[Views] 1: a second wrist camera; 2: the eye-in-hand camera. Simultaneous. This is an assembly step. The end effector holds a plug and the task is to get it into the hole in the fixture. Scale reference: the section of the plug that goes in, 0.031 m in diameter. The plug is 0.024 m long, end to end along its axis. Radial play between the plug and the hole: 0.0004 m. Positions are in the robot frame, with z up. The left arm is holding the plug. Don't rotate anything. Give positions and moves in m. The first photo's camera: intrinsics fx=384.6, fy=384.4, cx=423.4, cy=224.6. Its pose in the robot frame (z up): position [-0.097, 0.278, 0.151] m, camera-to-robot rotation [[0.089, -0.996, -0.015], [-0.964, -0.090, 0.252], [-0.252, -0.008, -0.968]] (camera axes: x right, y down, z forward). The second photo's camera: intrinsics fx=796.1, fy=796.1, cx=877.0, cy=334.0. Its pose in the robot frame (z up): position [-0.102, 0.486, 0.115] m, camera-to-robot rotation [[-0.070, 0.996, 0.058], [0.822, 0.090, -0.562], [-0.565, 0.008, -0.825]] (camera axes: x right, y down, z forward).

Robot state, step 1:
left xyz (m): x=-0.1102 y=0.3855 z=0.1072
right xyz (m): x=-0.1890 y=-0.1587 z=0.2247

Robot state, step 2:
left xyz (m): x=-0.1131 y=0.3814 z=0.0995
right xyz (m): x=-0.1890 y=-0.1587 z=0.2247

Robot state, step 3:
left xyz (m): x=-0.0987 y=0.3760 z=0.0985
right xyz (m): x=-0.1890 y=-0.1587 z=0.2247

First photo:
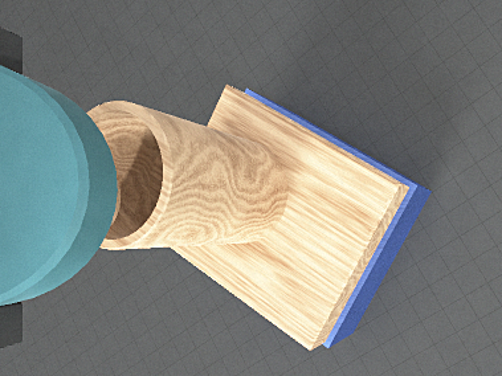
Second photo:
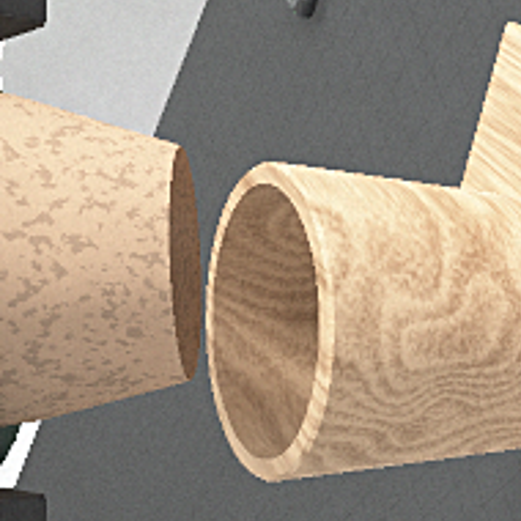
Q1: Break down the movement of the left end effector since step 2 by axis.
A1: x=0.0144 y=-0.0054 z=-0.0010
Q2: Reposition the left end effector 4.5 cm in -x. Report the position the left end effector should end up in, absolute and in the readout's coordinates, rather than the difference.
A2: x=-0.1437 y=0.3760 z=0.0985
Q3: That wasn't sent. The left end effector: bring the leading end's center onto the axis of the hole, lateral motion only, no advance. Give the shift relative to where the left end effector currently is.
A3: x=0.0063 y=-0.0034 z=0.0000
